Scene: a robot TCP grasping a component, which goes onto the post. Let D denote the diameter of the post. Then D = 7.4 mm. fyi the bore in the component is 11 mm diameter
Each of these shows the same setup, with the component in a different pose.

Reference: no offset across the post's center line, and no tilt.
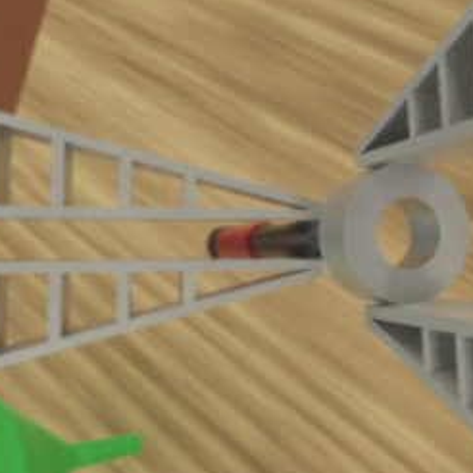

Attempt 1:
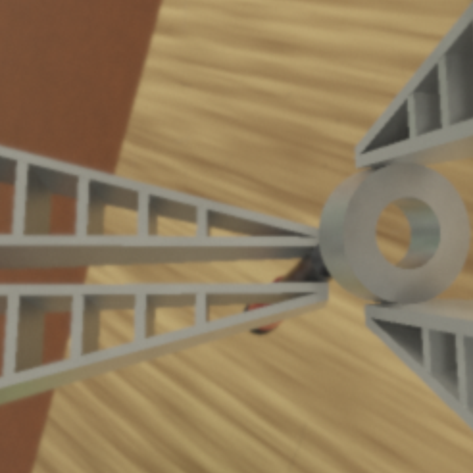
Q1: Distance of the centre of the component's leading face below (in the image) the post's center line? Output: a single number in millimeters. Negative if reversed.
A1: 3.8
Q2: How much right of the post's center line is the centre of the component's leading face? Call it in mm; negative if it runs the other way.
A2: -0.6
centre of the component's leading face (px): (380,234)
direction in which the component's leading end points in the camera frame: [-0.47, 0.07, 0.88]

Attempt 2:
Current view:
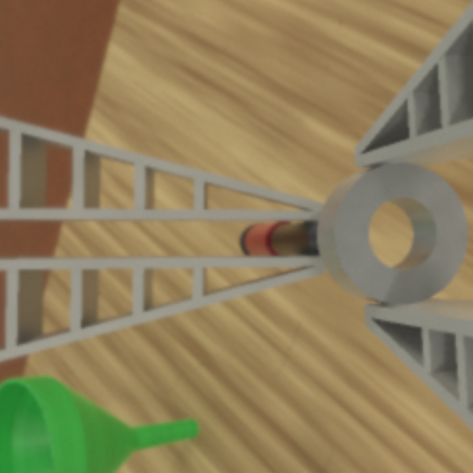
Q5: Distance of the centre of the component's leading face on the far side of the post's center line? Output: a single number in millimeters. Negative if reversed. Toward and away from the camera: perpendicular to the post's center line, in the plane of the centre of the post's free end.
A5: -0.3
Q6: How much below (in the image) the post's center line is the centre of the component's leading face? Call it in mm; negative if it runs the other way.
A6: 0.2
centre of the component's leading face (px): (381,234)
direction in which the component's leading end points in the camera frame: [-0.38, 0.07, 0.92]

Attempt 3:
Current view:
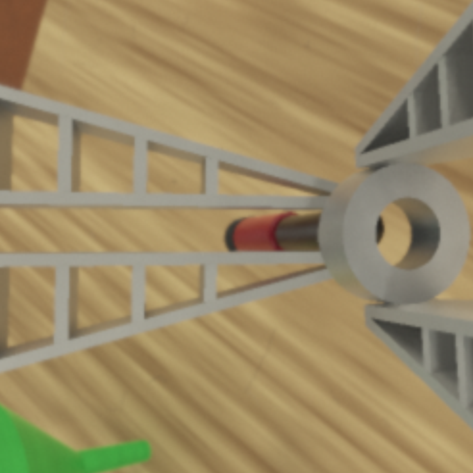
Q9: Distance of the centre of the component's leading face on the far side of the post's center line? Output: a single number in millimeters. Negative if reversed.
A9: 0.9
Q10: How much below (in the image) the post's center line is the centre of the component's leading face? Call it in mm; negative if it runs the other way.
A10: 1.2
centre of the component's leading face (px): (380,234)
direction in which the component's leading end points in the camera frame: [-0.47, 0.05, 0.88]

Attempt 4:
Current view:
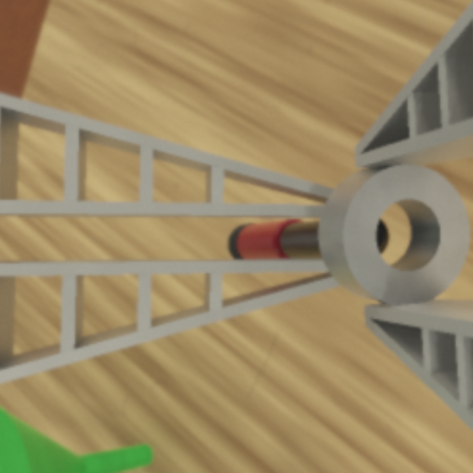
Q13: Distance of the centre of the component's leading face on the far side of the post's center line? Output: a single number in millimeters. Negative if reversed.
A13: 0.0
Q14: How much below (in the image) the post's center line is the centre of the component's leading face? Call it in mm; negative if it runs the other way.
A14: -0.5
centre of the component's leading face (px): (380,232)
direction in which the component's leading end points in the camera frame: [-0.47, 0.01, 0.88]

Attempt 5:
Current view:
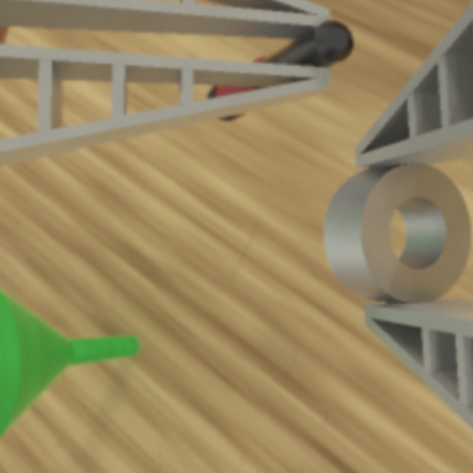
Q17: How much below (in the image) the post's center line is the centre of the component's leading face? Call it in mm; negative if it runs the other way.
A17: 33.0
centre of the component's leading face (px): (379,234)
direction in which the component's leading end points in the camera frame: [-0.63, 0.05, 0.77]
